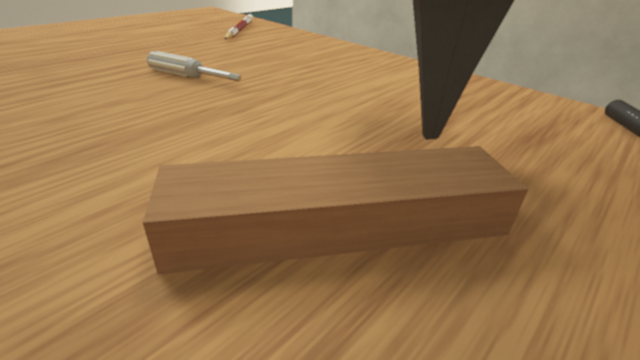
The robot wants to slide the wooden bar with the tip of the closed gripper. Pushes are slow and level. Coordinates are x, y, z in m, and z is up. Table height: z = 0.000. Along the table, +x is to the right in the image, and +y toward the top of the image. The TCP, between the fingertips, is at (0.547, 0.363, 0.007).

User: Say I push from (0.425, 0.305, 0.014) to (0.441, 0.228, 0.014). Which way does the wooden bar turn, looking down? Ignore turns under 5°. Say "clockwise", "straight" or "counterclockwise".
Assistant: counterclockwise
